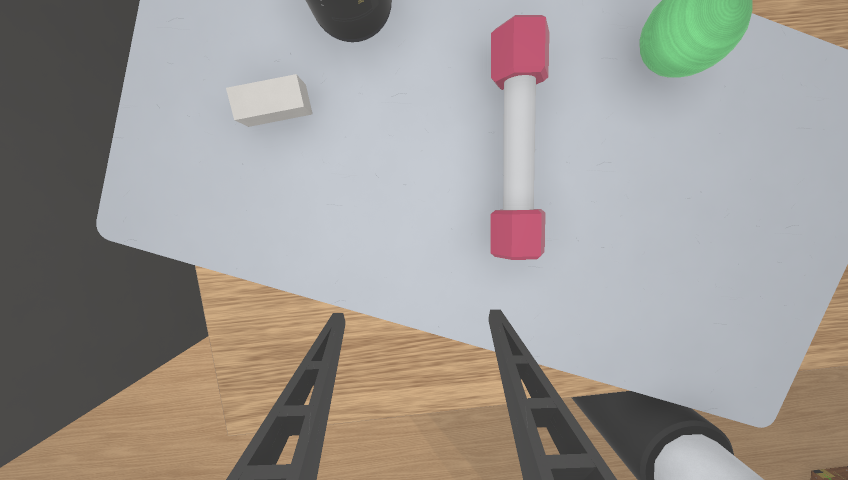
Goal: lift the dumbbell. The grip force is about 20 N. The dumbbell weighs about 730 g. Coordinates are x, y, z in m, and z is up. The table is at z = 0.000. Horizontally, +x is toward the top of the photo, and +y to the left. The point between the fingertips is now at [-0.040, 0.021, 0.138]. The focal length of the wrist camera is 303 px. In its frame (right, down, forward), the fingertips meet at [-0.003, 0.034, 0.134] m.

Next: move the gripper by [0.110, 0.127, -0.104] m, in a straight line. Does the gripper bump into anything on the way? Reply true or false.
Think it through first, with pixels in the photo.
Path of the gripper's tip: [417, 316] to [242, 121]
Height above the table: 0.138 m to 0.034 m
Nothing is in the way.
Answer: false

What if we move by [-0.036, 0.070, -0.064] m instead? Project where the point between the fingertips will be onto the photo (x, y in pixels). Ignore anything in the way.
[309, 334]

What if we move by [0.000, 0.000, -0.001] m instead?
[417, 315]
